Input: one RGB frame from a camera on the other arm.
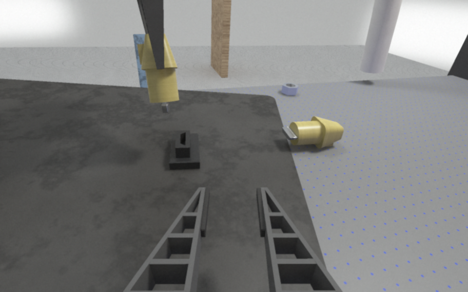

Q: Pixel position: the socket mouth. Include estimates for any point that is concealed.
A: (182, 138)
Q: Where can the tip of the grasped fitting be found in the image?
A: (166, 111)
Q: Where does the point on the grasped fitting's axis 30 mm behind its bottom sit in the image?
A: (161, 79)
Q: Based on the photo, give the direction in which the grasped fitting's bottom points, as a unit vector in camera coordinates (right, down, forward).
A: [0.07, 0.97, 0.25]
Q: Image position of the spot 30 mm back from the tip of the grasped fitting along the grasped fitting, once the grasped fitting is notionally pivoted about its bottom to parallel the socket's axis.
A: (163, 80)
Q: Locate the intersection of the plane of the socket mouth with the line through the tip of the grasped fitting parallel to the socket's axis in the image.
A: (168, 139)
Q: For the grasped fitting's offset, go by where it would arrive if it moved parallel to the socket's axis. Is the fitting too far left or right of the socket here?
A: left
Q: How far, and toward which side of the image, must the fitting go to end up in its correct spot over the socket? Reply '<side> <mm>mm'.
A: right 14.4mm
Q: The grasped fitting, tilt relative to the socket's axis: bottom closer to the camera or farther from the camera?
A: Closer
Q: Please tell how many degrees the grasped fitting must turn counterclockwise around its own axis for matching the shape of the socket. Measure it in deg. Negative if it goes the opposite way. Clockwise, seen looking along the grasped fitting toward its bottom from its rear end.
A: -2.1
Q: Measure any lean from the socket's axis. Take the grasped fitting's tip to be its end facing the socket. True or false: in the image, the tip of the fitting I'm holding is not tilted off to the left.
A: True
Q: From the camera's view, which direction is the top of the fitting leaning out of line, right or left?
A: Left
